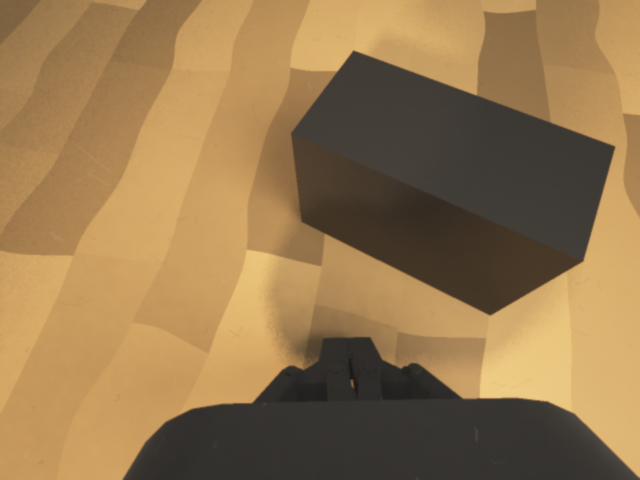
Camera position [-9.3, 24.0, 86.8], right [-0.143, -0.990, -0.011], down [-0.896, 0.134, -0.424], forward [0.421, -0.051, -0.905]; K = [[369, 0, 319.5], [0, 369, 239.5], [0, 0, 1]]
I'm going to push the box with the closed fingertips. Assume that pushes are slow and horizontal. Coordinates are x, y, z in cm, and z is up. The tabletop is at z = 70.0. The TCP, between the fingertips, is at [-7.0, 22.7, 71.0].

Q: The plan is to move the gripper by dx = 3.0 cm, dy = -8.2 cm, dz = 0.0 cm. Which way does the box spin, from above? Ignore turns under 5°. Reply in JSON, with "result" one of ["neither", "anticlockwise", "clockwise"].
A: {"result": "anticlockwise"}

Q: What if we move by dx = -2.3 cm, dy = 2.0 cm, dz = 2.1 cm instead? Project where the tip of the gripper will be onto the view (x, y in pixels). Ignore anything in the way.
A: [303, 417]

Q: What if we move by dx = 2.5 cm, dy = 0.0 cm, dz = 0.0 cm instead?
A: [337, 291]

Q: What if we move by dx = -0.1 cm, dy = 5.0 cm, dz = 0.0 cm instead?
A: [226, 368]
